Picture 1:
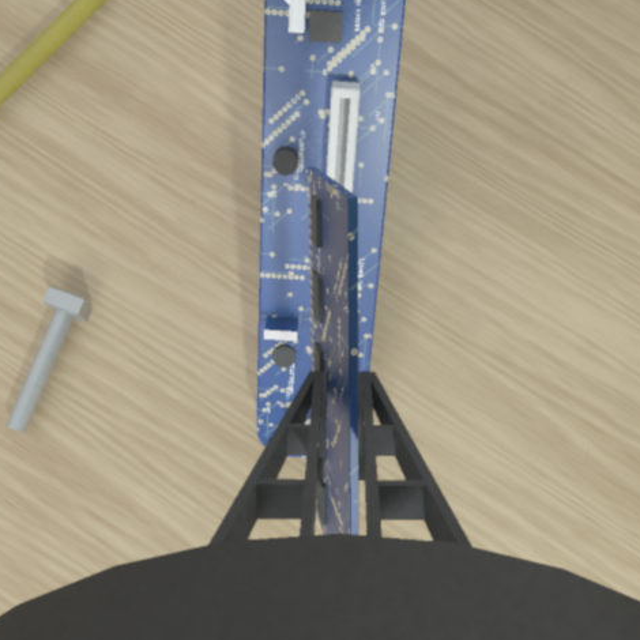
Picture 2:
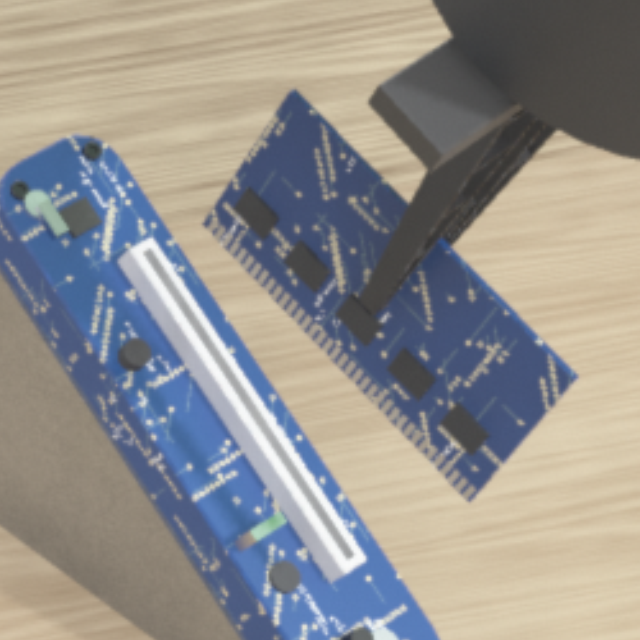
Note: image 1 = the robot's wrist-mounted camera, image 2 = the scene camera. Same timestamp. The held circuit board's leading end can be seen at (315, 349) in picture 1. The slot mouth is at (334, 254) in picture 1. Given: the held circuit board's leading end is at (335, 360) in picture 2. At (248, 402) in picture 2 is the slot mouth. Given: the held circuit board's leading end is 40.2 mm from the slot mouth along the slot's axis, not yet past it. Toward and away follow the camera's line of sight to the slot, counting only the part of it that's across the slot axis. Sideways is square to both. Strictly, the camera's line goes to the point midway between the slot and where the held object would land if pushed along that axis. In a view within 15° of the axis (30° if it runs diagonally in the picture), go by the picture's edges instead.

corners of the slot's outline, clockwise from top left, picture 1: (339, 101), (350, 101), (330, 381), (321, 381)
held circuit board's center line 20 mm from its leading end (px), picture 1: (332, 382)
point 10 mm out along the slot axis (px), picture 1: (334, 271)
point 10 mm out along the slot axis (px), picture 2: (268, 386)
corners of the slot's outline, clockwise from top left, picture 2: (144, 255), (152, 250), (353, 552), (345, 558)
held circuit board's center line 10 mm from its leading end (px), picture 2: (358, 329)
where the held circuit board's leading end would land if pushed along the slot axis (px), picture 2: (247, 427)
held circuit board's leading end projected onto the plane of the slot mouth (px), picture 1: (320, 268)
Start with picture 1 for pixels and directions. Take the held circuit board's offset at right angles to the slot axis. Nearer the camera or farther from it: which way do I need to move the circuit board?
Nearer the camera.
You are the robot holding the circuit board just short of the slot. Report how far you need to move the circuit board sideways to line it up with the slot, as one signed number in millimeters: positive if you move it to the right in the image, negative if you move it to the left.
+3.3 mm
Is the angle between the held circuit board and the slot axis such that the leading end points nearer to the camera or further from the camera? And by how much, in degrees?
12° further
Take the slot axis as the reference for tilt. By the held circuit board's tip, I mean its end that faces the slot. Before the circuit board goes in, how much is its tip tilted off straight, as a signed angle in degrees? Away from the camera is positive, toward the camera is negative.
+12°
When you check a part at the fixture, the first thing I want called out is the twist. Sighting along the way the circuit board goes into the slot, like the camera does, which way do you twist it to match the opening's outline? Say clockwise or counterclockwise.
clockwise
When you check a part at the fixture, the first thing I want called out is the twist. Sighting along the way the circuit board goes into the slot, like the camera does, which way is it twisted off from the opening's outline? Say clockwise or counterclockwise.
counterclockwise
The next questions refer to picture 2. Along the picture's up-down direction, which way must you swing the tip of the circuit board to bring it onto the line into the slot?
Upward
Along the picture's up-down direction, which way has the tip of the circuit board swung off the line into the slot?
Downward
